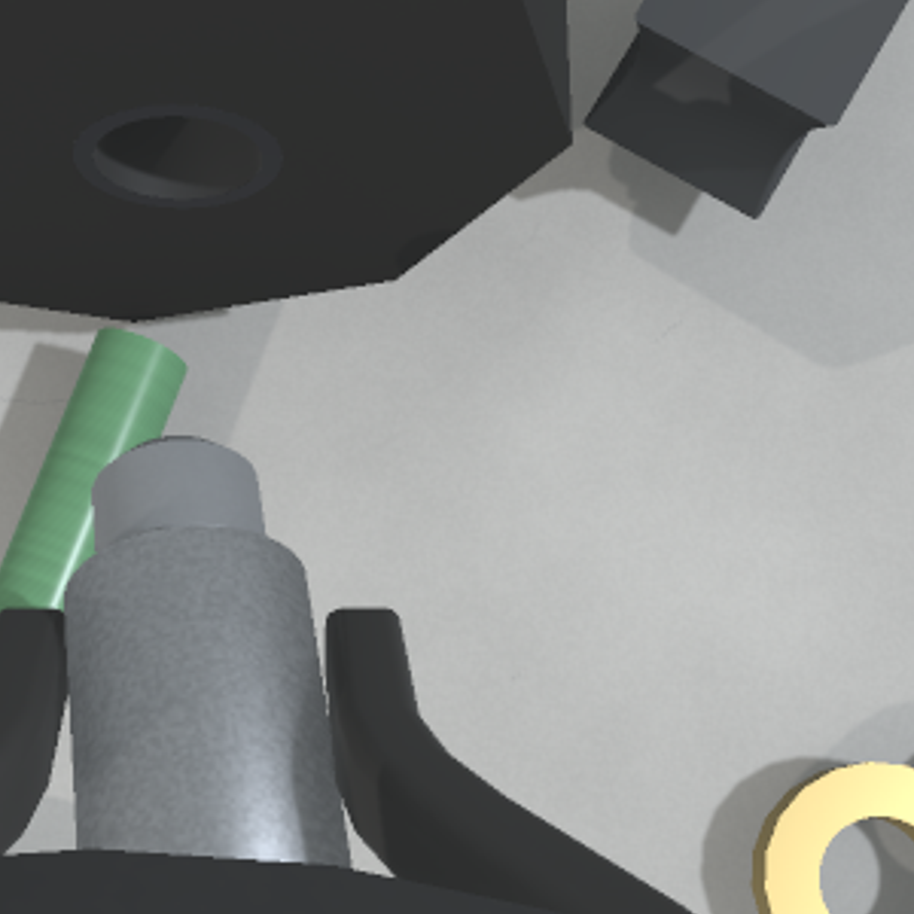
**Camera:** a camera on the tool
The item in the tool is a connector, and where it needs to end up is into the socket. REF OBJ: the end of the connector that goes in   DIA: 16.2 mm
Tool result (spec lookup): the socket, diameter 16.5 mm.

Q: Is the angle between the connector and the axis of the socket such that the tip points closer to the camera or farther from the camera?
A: farther

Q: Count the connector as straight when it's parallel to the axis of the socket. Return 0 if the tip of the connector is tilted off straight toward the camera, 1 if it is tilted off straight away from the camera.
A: 1

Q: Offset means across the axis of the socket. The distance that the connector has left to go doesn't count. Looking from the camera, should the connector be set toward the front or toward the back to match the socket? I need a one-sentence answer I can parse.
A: It should be set toward the front.

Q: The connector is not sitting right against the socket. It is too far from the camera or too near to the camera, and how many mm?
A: Too far from the camera, by 5.3 mm.

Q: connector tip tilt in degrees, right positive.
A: -5
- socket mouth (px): [178, 159]
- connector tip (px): [173, 471]
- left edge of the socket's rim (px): [93, 157]
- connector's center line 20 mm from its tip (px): [192, 650]
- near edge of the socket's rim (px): [178, 115]
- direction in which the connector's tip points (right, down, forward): [-0.11, -0.86, 0.50]
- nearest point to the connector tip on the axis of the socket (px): [175, 456]
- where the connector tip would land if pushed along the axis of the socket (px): [175, 185]
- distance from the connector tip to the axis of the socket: 5.3 mm
